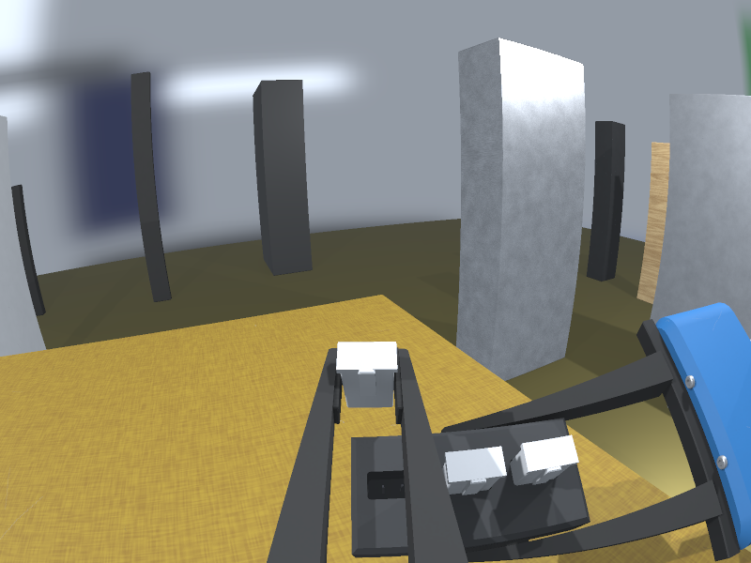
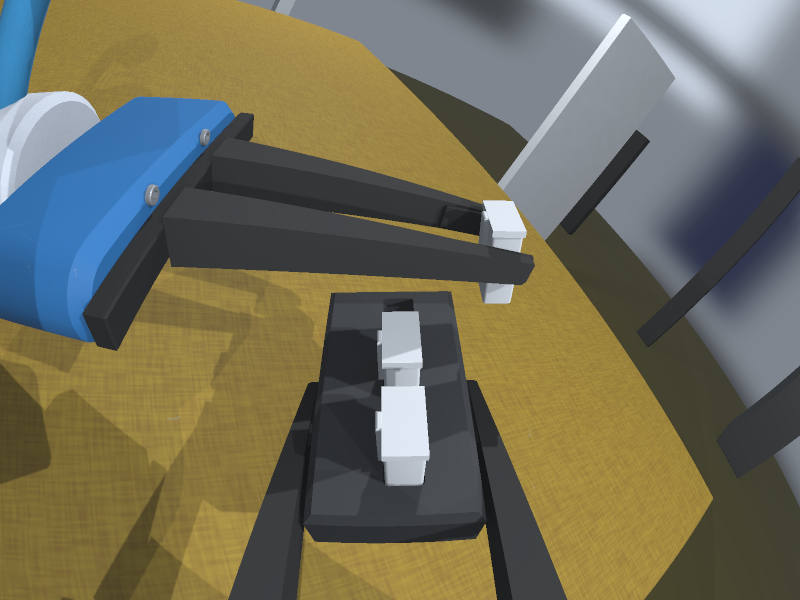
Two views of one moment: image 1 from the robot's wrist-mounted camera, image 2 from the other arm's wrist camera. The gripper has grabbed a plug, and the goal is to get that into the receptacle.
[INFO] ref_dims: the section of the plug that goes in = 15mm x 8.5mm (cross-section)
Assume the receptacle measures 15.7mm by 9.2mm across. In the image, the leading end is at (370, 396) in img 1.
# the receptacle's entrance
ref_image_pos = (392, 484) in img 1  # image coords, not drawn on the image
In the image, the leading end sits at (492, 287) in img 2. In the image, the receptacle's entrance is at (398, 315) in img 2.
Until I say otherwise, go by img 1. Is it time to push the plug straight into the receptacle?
Not yet. Move the plug 6.0 mm right and 29.1 mm closer to the camera. Then guide it straight in.

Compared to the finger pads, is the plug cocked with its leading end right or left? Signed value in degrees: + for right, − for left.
2
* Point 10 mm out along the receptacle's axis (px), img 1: (393, 476)
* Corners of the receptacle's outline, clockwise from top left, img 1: (366, 471), (417, 469), (419, 497), (367, 499)
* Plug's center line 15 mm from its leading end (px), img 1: (368, 374)
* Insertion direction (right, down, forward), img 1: [0.03, 0.70, 0.72]
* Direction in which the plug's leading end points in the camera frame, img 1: [0.02, 0.68, 0.73]
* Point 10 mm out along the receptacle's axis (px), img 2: (398, 290)
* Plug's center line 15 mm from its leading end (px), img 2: (499, 247)
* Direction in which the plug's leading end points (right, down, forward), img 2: [0.02, 0.74, 0.67]
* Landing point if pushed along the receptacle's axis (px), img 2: (490, 301)
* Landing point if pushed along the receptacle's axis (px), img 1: (370, 403)
